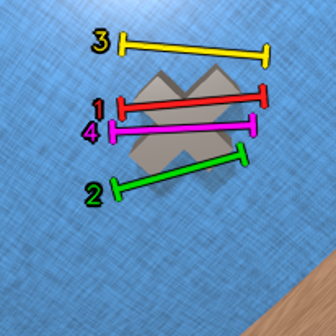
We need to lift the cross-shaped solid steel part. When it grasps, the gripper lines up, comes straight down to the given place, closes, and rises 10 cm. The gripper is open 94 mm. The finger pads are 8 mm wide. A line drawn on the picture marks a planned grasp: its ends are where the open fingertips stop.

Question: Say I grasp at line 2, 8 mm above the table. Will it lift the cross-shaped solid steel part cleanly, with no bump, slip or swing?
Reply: No.
